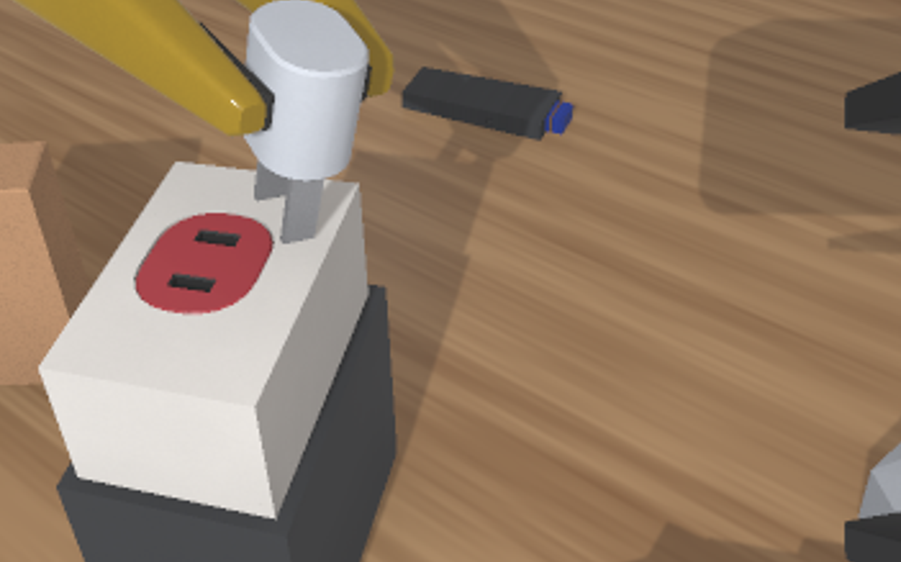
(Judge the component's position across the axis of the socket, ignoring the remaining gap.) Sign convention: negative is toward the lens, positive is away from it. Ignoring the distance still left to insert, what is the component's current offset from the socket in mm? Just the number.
6.4
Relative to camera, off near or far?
Far
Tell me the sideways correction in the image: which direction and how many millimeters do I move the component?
Left, 15.6 mm
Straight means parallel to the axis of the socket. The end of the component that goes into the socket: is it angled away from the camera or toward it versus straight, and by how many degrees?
Away from the camera, 4°
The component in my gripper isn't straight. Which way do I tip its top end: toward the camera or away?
Away from the camera.
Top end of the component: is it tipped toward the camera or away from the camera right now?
toward
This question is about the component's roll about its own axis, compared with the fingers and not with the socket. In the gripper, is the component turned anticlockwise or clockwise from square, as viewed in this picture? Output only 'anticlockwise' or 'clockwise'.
clockwise
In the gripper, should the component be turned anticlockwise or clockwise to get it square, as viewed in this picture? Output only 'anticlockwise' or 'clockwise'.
anticlockwise
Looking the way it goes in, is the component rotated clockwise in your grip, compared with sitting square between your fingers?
Yes
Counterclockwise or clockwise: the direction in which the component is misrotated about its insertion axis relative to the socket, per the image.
counterclockwise
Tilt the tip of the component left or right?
Right
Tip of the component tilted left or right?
Left
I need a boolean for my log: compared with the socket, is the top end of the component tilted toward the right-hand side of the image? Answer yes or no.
yes
